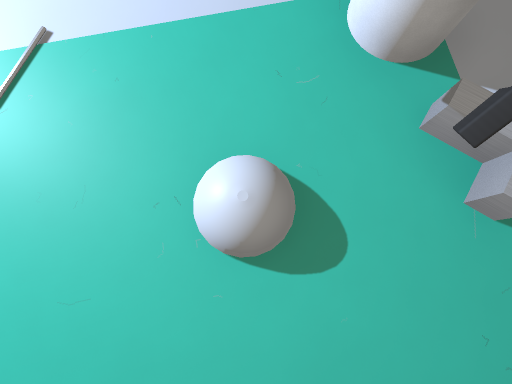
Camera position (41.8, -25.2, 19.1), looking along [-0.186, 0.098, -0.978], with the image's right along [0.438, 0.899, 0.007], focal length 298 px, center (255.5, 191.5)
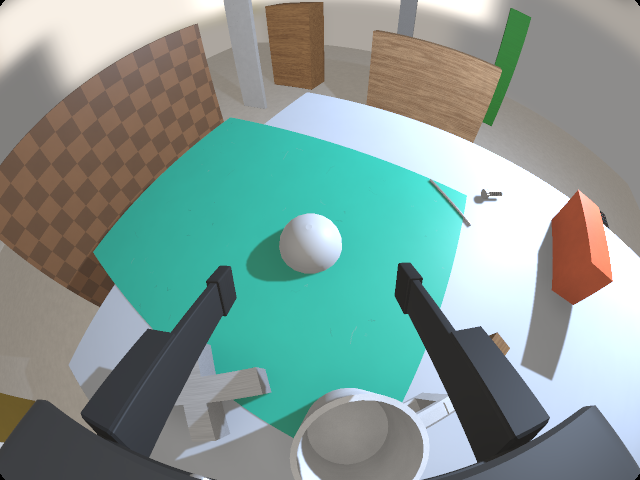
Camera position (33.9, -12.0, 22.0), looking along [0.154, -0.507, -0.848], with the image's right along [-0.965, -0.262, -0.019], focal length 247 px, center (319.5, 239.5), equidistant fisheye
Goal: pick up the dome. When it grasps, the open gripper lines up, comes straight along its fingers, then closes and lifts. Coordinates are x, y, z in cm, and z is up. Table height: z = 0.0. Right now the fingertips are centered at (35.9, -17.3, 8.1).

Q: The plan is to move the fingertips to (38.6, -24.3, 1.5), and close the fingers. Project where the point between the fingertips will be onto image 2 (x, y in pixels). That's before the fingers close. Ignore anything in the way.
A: (310, 237)

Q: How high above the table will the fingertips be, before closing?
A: 1.5 cm

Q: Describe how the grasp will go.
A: It's held firmly, and lifts cleanly.

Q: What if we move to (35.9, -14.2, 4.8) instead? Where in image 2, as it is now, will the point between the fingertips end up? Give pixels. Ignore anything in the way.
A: (303, 340)

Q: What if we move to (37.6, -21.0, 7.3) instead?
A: (306, 235)

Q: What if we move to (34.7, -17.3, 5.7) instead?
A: (332, 299)

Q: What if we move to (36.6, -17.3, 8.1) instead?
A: (304, 280)

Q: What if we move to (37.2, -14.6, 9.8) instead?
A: (274, 310)

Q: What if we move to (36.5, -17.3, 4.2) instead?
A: (309, 300)

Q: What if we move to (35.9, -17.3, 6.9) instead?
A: (314, 289)

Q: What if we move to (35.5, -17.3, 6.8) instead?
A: (321, 291)
